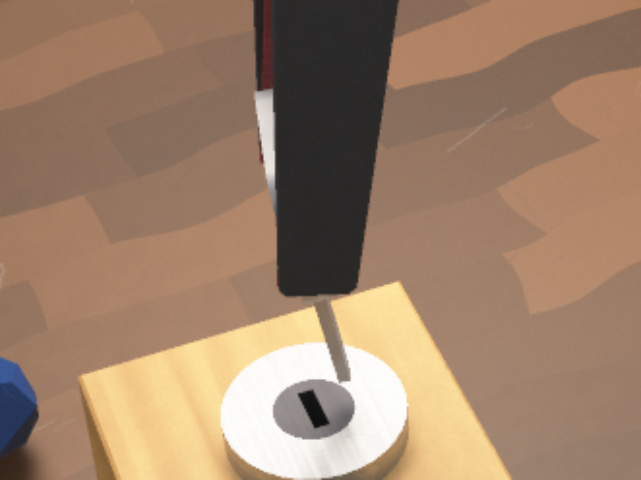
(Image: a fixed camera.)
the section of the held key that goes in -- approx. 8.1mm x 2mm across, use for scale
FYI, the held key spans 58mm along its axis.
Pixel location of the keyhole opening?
(313, 408)
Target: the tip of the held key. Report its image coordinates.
(345, 375)
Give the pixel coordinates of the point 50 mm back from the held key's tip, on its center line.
(281, 169)
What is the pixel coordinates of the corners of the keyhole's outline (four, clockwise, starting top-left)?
(297, 393), (313, 389), (330, 424), (314, 429)
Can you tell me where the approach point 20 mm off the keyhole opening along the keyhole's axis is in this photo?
(304, 324)
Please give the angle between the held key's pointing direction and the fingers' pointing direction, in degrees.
15°
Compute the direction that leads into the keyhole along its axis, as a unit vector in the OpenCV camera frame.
[0.07, 0.77, 0.64]
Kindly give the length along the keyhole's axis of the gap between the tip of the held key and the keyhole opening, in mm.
5.5 mm
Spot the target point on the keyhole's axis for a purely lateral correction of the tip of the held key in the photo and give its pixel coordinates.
(311, 386)
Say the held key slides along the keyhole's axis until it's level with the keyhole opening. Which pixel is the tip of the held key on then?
(347, 398)
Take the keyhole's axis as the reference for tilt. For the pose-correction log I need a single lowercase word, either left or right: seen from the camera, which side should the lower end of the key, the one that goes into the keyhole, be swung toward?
left
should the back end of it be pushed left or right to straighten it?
right
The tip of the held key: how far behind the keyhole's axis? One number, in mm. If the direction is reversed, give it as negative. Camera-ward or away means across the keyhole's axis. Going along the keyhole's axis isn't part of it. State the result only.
1.7
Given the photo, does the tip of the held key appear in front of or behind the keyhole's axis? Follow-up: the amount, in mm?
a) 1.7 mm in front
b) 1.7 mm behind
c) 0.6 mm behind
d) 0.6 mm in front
b
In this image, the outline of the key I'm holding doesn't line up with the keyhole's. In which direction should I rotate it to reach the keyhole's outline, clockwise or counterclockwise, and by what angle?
Counterclockwise, 13°.
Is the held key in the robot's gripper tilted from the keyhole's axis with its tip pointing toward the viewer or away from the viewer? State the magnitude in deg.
away, 4°
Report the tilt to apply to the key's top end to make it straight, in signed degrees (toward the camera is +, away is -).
-4°
